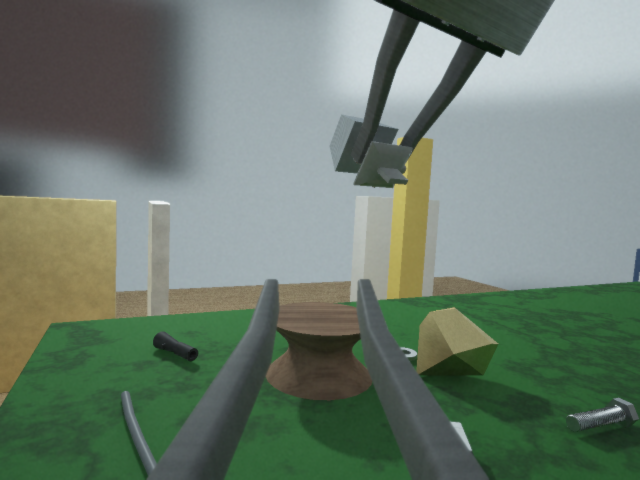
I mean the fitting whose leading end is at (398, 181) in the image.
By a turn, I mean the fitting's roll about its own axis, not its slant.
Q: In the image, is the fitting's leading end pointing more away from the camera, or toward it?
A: Toward
